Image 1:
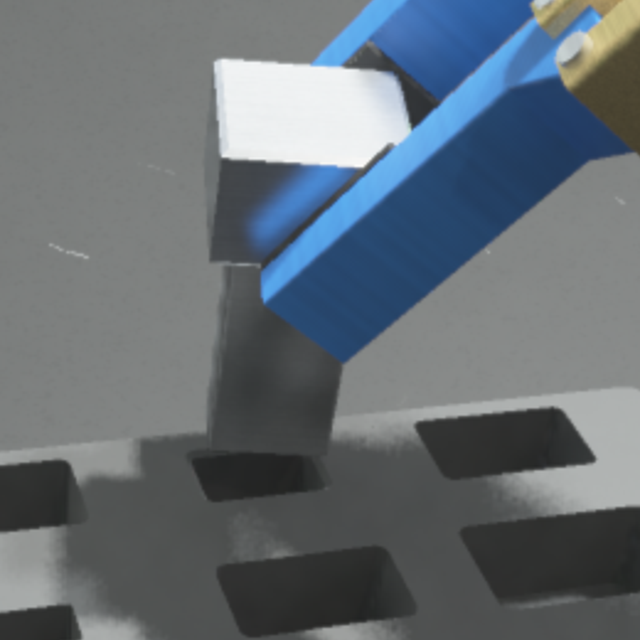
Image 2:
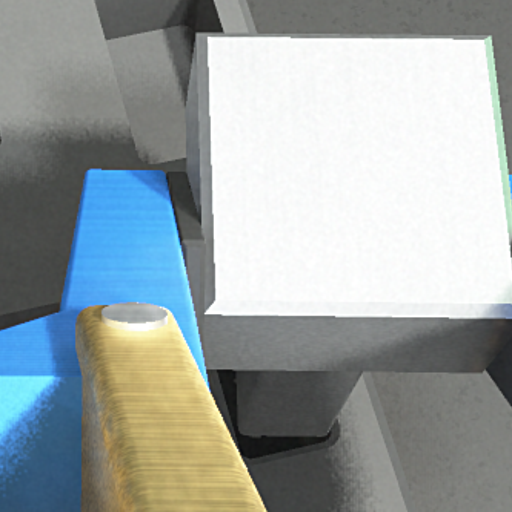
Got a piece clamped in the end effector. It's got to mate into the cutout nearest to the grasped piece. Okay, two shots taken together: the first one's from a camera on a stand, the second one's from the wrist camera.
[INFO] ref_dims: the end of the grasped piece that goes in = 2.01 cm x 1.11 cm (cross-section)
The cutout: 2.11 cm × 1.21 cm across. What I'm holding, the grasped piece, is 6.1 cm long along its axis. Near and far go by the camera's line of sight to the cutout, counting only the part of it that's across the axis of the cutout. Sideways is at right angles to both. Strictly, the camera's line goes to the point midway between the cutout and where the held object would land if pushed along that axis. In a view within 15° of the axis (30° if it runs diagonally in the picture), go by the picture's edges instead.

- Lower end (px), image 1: (265, 437)
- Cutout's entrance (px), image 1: (258, 469)
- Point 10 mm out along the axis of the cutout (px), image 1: (265, 422)
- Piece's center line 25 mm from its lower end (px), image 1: (283, 314)
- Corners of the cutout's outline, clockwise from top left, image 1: (189, 454), (306, 441), (328, 485), (209, 499)
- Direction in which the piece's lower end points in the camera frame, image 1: [-0.10, 0.74, 0.67]
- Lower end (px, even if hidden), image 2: (278, 358)
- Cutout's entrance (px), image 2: (265, 368)
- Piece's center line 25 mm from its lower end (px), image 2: (304, 293)
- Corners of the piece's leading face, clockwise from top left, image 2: (239, 288), (311, 289), (319, 430), (245, 429)
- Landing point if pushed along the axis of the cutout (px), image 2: (272, 372)
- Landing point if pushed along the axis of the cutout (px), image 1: (261, 466)
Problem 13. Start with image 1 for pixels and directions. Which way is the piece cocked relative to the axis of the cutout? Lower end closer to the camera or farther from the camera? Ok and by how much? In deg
1 degree farther
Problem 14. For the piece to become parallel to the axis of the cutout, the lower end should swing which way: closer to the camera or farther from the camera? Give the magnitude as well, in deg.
1 degree closer
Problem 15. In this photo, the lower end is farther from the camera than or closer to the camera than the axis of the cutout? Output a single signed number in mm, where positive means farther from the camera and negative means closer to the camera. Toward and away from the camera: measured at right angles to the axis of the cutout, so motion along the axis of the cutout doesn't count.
0.9
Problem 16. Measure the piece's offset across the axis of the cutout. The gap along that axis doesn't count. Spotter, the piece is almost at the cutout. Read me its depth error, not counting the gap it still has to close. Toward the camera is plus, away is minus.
-0.9 mm
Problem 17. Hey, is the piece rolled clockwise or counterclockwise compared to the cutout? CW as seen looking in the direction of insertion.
Clockwise
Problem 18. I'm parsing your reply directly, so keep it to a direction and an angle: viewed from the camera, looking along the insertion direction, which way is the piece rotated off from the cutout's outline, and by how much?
clockwise 14°
